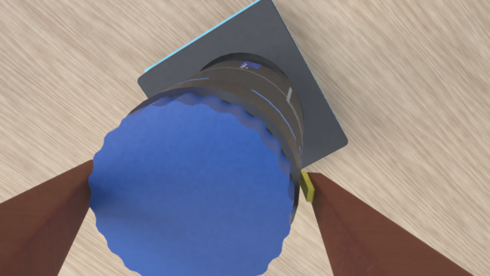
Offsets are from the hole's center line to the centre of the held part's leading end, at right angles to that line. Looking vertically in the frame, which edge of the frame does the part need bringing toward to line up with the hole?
The bottom edge

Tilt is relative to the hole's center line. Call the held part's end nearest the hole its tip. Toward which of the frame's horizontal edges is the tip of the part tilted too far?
Toward the bottom edge

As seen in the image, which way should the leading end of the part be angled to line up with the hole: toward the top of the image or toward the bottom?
top

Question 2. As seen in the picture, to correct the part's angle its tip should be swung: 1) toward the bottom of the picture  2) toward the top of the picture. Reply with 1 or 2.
2

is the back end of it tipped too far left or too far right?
left

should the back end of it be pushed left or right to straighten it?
right

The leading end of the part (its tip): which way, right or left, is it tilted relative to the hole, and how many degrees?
Right, 8°

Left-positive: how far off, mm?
-1 mm

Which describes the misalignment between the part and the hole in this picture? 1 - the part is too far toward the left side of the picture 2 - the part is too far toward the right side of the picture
2
